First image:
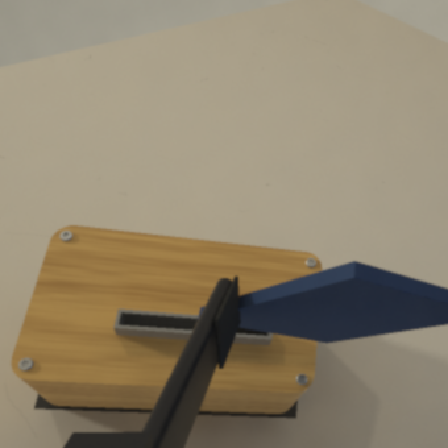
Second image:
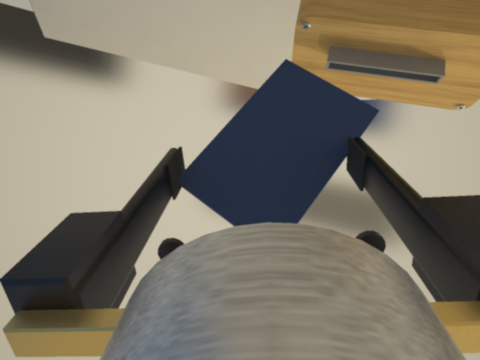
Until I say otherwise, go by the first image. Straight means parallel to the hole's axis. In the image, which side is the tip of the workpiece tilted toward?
Left
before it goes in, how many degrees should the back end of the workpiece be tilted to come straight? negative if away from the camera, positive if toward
-4.8°
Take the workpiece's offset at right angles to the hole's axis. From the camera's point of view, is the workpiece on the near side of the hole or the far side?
The near side.
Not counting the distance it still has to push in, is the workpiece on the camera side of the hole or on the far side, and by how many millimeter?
On the camera side, 1 mm.
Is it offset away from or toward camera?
Toward
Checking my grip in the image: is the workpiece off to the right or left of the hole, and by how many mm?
Right, 27 mm
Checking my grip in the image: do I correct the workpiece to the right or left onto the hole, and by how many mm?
Left, 27 mm
